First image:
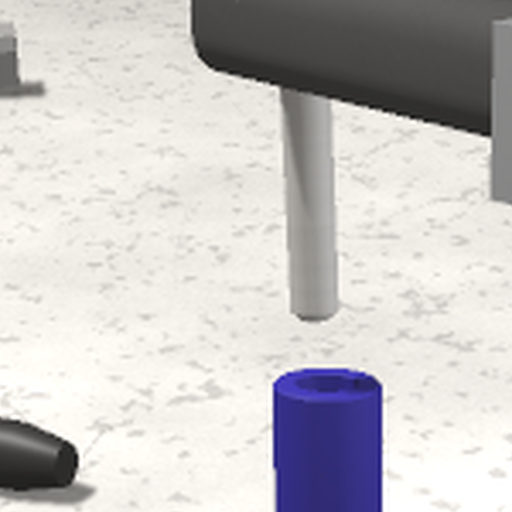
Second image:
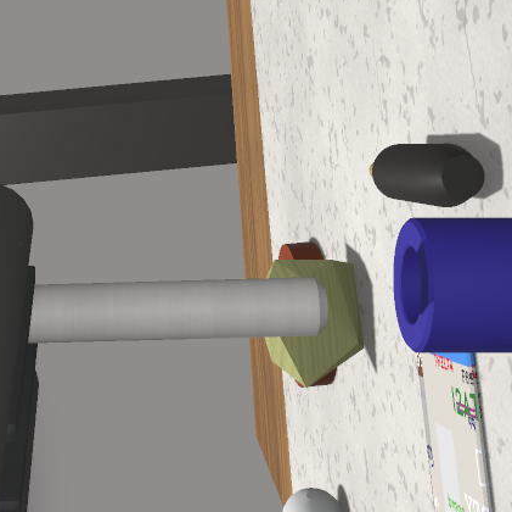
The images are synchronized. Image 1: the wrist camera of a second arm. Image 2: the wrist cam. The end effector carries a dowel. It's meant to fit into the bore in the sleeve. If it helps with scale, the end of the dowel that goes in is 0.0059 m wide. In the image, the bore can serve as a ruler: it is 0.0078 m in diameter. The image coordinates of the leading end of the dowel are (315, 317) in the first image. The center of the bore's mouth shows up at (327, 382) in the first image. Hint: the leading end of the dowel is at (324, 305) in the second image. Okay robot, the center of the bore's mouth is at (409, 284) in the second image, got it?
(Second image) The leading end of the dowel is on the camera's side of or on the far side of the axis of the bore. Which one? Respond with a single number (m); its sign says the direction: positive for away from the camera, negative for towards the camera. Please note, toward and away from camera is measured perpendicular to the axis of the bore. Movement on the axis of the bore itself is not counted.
0.001
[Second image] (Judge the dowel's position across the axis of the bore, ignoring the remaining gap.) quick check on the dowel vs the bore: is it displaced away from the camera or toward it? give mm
away from the camera, 1 mm
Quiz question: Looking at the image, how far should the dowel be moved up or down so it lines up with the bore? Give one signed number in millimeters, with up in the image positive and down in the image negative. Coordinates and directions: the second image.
+2 mm
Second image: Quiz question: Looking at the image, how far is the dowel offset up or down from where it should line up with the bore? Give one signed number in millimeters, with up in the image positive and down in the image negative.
-2 mm
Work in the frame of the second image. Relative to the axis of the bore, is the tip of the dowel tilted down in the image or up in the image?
Up
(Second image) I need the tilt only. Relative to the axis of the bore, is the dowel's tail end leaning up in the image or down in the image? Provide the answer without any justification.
Down
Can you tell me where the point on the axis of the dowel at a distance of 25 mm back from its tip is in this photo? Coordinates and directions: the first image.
(306, 106)
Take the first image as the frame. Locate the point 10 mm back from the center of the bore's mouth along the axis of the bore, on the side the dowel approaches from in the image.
(326, 302)
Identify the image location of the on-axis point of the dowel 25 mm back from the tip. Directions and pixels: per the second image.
(80, 312)
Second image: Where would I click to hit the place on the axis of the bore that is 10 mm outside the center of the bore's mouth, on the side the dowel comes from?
(311, 284)
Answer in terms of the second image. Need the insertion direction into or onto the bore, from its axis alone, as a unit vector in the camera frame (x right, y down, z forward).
[1.00, 0.00, 0.00]
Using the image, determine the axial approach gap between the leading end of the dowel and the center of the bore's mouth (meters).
0.009 m
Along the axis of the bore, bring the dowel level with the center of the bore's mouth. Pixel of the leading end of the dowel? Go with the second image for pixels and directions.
(408, 305)
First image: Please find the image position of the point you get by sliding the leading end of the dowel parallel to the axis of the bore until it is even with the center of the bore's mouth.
(315, 386)
